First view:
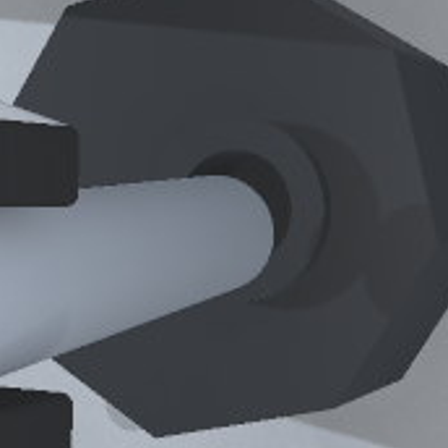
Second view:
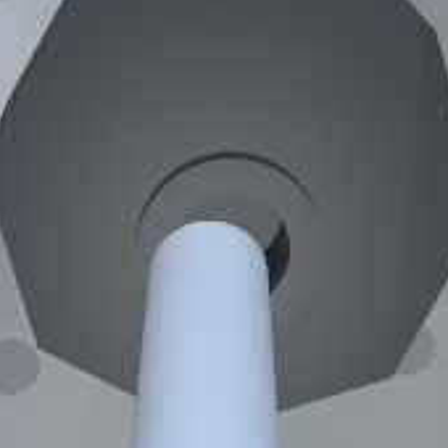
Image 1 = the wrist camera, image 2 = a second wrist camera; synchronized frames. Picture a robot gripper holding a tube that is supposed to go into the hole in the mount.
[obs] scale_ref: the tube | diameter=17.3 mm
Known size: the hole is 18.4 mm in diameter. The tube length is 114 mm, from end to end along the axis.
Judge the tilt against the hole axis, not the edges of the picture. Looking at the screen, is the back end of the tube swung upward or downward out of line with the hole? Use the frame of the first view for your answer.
downward
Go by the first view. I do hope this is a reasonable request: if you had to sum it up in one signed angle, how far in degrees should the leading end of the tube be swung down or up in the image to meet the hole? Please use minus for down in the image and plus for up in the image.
-3°
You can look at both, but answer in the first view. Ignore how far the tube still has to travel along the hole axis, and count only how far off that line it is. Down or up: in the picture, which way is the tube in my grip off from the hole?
down
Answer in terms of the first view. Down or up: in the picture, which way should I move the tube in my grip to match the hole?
up
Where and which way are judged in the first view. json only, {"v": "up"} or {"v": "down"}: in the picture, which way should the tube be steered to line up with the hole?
{"v": "up"}
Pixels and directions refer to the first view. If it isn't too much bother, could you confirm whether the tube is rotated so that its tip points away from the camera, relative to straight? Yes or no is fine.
Yes
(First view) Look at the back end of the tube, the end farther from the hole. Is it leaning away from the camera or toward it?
Toward it
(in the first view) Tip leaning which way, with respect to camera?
Away from the camera.
